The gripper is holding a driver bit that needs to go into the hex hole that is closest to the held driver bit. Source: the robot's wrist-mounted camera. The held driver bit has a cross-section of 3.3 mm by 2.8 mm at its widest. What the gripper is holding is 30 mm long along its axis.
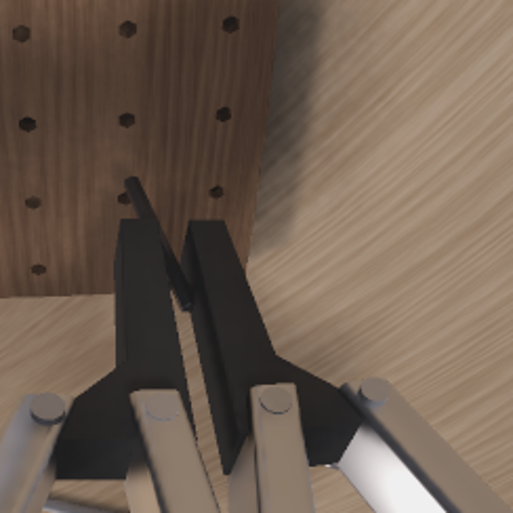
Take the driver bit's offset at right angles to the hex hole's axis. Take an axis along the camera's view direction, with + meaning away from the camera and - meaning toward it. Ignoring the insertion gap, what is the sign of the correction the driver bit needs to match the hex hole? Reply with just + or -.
-
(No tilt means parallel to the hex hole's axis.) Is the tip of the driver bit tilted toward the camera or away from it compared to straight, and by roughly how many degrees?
Toward the camera, 14°
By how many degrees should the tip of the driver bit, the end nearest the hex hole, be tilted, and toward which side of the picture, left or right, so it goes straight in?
12° to the right
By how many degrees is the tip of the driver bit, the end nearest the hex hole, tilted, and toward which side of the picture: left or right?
12° to the left
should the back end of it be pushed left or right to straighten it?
left
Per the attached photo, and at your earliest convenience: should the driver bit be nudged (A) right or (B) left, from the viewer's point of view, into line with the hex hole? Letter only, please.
A
